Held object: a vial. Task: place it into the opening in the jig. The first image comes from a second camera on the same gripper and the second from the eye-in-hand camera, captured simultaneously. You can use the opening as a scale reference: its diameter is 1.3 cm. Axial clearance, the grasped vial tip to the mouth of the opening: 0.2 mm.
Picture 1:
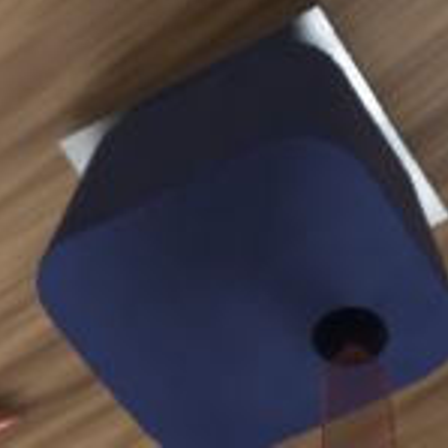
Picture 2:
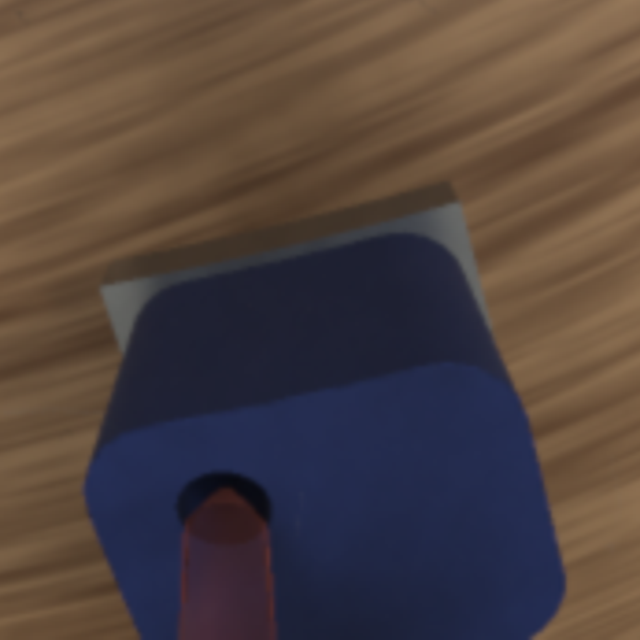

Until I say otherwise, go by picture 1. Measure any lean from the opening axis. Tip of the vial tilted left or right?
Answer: Right

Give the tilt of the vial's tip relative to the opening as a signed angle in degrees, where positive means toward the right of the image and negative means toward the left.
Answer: +3°

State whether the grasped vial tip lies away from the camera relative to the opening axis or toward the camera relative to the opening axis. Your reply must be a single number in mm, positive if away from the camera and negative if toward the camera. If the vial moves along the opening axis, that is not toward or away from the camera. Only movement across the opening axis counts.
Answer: 2.6

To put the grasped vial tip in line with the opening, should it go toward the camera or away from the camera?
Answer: Toward
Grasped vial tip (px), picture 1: (353, 349)
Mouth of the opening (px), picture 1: (350, 337)
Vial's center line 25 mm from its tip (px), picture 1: (359, 440)
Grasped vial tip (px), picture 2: (225, 495)
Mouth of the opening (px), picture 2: (224, 509)
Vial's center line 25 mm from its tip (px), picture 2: (227, 605)
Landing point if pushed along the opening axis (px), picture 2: (225, 494)
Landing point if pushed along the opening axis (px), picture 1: (353, 348)
